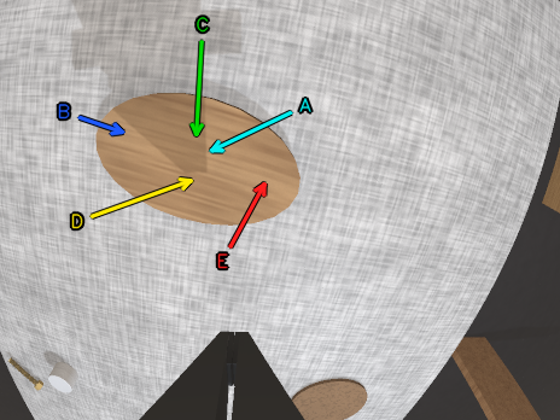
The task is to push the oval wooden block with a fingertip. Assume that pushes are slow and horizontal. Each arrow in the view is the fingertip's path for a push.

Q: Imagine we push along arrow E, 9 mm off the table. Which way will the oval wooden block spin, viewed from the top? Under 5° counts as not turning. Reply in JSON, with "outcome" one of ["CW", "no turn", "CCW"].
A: {"outcome": "CCW"}
